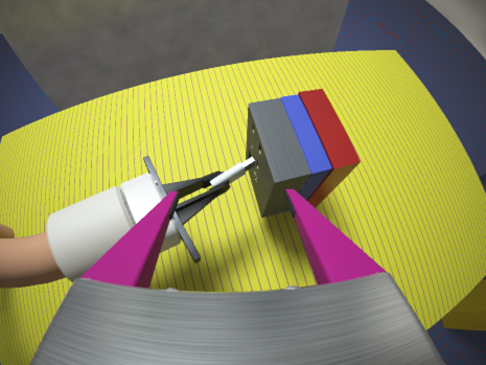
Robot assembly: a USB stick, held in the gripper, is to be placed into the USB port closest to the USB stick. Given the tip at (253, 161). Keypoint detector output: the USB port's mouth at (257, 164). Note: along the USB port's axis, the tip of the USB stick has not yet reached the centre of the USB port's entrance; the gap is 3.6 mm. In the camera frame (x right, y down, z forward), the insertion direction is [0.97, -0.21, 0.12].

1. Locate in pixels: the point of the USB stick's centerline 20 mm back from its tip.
(236, 172)
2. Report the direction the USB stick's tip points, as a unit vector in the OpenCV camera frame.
[0.84, -0.52, 0.18]
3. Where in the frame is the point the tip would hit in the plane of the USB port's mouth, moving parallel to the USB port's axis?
(257, 160)
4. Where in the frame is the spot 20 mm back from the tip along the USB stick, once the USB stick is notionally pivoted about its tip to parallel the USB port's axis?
(233, 165)
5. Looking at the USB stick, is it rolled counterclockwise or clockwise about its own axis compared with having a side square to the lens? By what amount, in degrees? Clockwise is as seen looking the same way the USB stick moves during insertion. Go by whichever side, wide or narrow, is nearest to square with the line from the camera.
Can't tell exactly from this view: probably between 11 deg counterclockwise and 50 deg counterclockwise. A closer look or another angle would help.
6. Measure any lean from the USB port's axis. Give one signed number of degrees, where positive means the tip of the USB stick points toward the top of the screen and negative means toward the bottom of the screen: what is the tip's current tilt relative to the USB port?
19
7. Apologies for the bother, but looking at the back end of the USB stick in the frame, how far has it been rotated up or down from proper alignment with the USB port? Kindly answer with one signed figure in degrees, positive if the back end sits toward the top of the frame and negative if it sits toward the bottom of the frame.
-19°
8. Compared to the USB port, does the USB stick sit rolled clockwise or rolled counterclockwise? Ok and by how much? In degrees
Can't tell exactly from this view: probably between 28 deg clockwise and 11 deg counterclockwise. A closer look or another angle would help.
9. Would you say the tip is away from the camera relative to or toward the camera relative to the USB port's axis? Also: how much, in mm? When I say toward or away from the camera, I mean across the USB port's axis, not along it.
Hard to tell from this view: probably between 12.0 mm toward and 12.0 mm away. I'd look again from closer, or from another side.
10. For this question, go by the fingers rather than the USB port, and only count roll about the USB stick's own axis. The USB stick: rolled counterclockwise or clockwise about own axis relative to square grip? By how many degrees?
Unclear from this view: somewhere between 21 deg clockwise and 18 deg counterclockwise. I'd look again from closer, or from another side.
